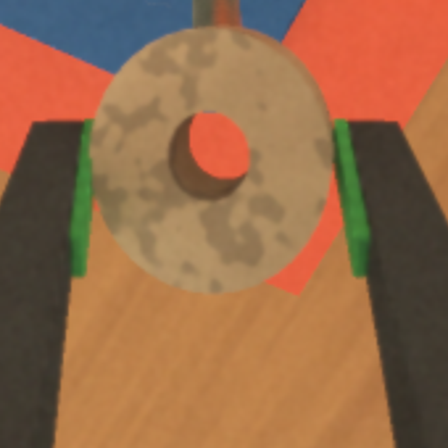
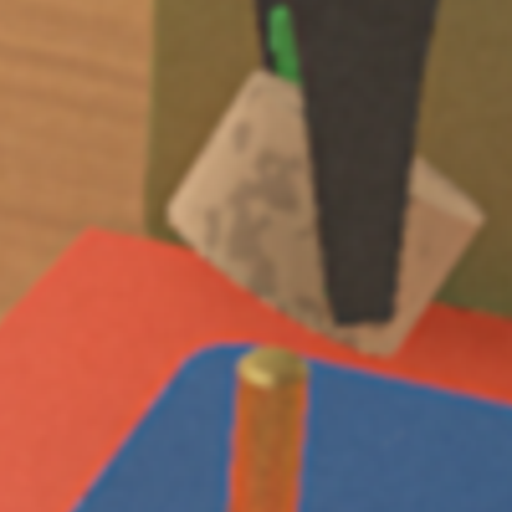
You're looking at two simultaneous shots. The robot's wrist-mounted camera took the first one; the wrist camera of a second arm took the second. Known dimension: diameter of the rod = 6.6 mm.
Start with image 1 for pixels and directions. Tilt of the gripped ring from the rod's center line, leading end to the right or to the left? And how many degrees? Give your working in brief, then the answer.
Leading end at [225, 138]
10 mm back along its center line: [214, 150]
If it were straight, that would be at [228, 201]
The difference has a component of 11.9 px to the left
At about 9.69 px/mm, that's 11.9 / 9.69 = 1.2 mm
Its rear end leans asin(1.2 / 10) = 7° that way, so its leading end points to the right
Answer: Right, 7 deg
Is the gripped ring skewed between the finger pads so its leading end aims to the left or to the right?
Right
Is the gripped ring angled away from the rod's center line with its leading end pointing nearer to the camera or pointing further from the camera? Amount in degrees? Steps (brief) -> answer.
Leading end at [225, 138]
10 mm back along its center line: [214, 150]
If it were straight, that would be at [228, 201]
The difference has a component of 42.7 px nearer to the camera
At about 8.4 px/mm, that's 42.7 / 8.4 = 5.1 mm
Its rear end leans asin(5.1 / 10) = 31° that way, so its leading end points further from the camera
Answer: Further, 31 deg
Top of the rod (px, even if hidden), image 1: [220, 91]
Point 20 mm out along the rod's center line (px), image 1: [227, 211]
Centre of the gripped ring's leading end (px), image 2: [281, 280]
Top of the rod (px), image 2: [274, 360]
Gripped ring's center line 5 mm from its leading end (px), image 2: [310, 234]
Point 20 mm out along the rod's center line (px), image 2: [289, 166]
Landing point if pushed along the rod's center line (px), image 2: [274, 361]
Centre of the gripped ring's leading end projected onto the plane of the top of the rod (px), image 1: [222, 91]
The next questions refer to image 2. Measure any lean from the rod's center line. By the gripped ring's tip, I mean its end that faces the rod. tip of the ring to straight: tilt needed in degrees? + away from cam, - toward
+16°
